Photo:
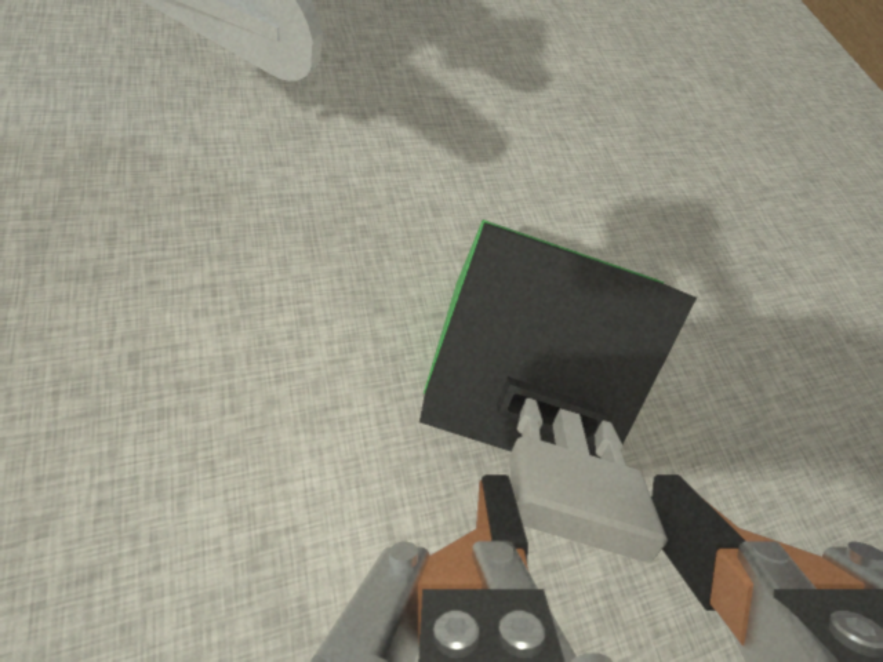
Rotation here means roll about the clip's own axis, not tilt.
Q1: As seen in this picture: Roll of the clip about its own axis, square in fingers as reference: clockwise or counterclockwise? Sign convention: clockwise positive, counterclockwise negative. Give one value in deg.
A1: 15

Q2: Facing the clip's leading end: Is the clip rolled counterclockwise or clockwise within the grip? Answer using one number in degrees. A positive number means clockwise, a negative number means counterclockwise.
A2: -15

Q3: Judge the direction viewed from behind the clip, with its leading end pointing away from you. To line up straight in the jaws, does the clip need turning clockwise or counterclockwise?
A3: Counterclockwise

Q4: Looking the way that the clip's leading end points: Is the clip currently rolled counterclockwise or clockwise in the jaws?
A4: Clockwise
